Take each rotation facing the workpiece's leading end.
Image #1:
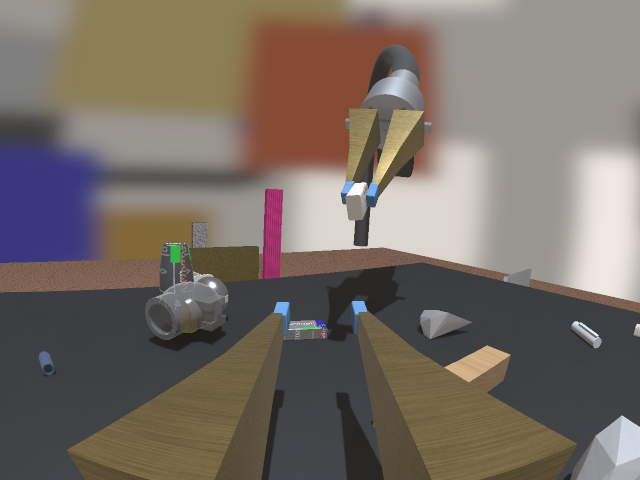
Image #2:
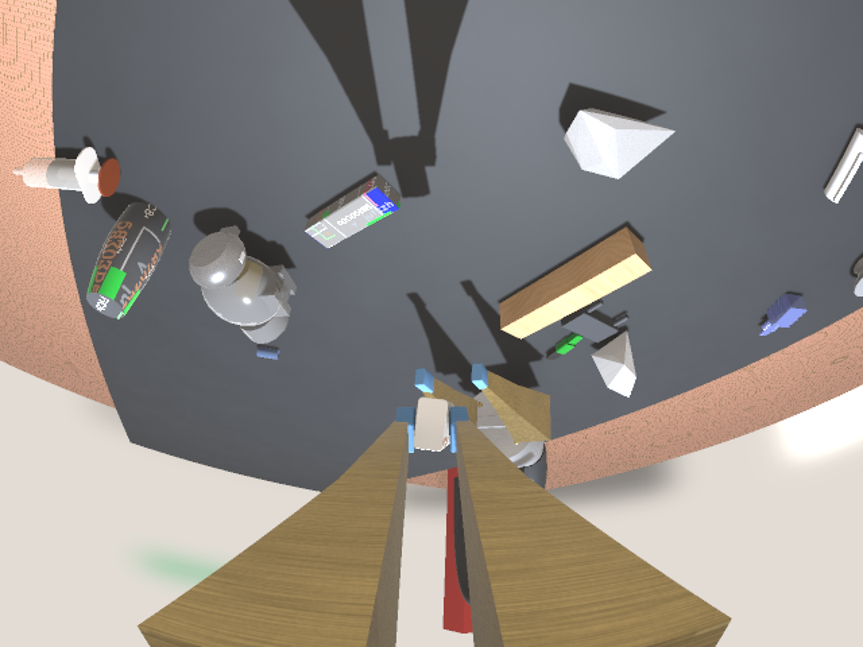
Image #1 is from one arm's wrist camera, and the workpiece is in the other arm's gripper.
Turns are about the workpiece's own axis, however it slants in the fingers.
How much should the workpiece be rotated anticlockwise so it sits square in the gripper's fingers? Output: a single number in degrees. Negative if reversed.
-7

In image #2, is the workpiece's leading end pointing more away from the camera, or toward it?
away
